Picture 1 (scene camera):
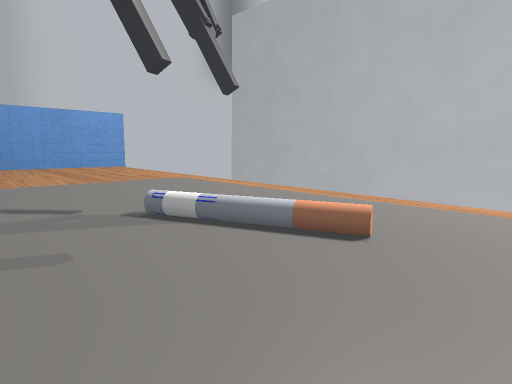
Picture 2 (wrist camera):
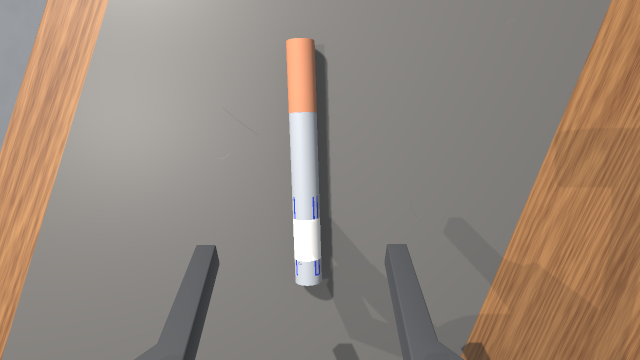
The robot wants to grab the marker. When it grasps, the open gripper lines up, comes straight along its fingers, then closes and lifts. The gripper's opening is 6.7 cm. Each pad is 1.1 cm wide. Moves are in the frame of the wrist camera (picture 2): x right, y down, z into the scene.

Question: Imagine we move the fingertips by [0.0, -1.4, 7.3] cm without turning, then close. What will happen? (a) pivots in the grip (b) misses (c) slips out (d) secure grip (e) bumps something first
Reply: d
